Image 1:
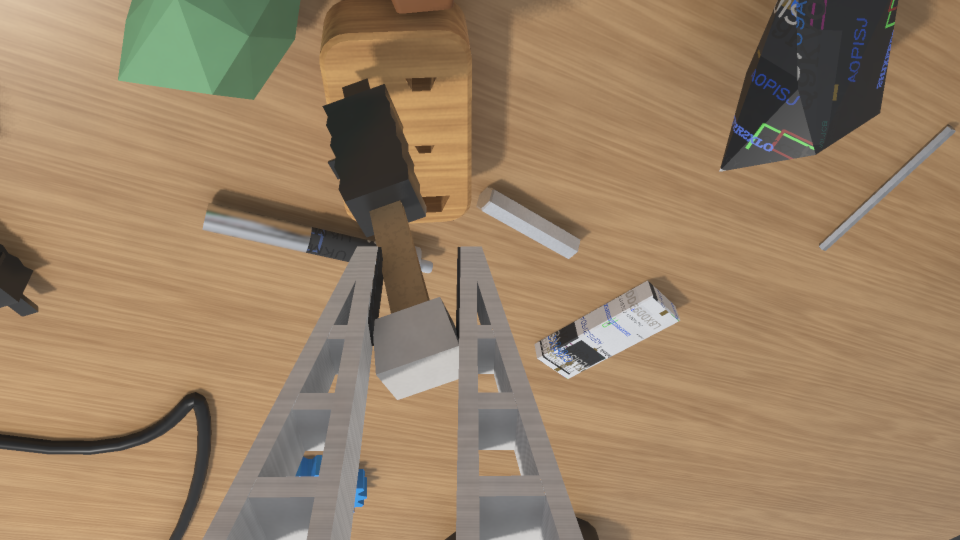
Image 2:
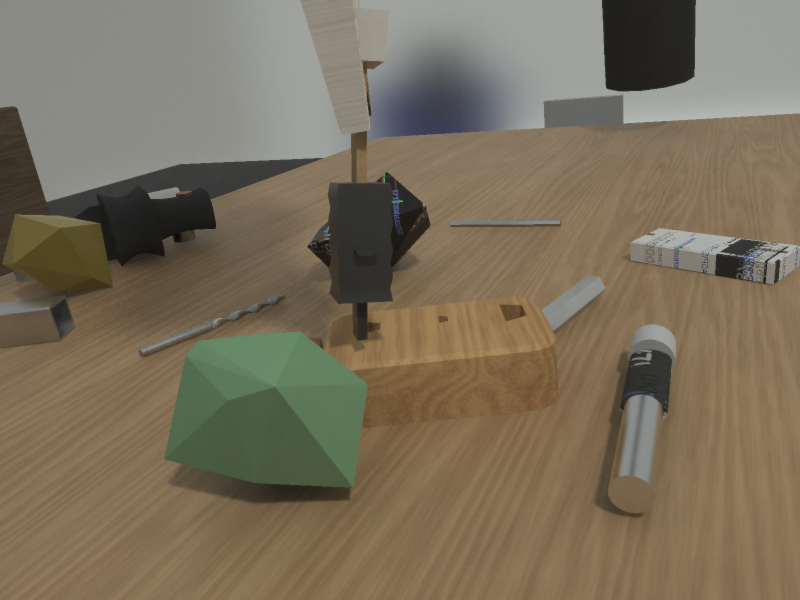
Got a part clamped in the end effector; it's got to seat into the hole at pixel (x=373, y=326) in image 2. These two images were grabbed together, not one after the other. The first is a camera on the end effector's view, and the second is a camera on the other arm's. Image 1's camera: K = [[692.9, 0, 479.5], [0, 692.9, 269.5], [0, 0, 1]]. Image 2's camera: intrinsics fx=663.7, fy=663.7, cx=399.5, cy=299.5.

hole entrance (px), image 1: (421, 84)
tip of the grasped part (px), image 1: (356, 87)
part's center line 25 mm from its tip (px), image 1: (373, 156)
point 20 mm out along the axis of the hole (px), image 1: (424, 131)
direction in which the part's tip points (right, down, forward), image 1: [-0.26, -0.79, 0.56]
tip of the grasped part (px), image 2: (360, 337)
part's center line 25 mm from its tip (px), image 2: (359, 245)
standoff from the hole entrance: 4 mm
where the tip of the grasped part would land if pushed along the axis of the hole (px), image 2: (362, 350)
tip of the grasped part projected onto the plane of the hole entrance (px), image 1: (357, 78)
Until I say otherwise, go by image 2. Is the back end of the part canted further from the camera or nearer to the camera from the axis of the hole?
further
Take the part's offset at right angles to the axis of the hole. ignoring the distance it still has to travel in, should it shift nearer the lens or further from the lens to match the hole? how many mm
further from the lens, 16 mm
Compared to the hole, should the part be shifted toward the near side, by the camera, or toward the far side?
Toward the far side, 16 mm.
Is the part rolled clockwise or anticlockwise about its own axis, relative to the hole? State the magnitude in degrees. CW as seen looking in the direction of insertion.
14.6° anticlockwise
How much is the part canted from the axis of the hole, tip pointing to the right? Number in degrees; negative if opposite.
-7.7
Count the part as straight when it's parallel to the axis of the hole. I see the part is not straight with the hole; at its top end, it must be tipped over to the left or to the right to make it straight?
It must be tipped to the left.
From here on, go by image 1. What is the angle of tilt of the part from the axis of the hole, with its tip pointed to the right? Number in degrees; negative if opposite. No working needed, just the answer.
-10.2
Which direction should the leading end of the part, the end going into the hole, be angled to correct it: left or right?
right
